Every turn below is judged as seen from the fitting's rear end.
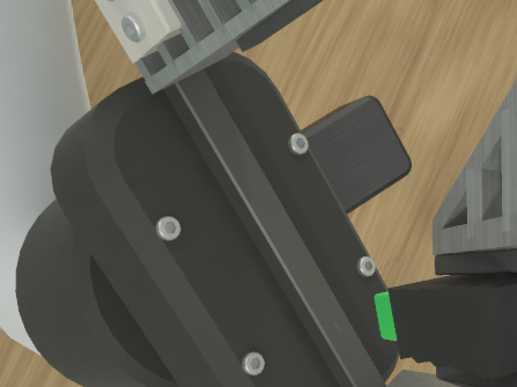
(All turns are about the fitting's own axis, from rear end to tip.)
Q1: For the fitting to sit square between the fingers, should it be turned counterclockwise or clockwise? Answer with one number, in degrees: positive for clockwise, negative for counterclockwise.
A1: 10
